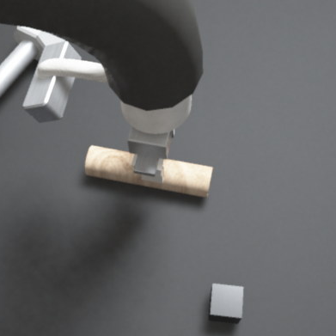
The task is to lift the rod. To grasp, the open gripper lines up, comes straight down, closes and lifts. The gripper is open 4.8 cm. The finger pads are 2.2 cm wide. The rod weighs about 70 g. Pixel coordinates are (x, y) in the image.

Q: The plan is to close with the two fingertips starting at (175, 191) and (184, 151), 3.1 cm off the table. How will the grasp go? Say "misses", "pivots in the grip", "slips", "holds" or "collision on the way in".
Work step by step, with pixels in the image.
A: Way in: clear.
The fingers overlap it by 0.2 cm from their tips.
They meet a corner or a slope.
That's too steep for friction to hold.
Answer: slips
